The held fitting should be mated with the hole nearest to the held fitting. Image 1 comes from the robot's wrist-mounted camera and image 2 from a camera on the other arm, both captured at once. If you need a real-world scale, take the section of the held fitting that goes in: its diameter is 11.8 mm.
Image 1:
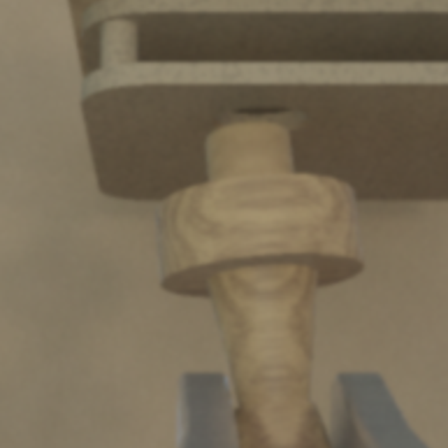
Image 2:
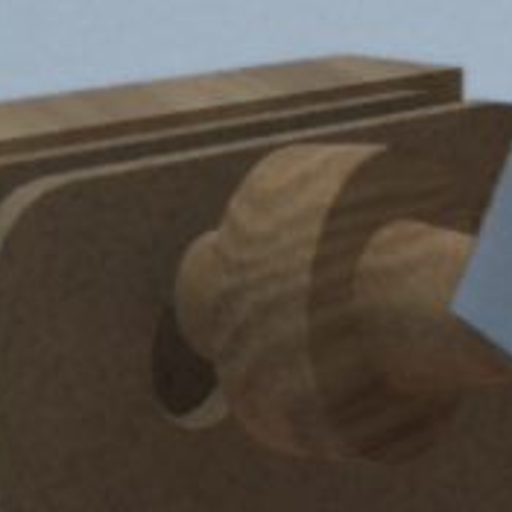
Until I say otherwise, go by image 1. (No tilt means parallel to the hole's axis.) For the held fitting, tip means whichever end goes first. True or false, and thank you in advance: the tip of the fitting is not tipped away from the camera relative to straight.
False
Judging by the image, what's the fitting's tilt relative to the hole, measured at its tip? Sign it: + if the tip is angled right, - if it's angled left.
-4.3°
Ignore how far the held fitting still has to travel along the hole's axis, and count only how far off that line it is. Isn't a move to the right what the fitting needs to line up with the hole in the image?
Yes
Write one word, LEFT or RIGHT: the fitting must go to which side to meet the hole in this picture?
RIGHT
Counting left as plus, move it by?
-2.2 mm
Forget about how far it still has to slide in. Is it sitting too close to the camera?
Yes
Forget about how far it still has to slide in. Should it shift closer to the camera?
No
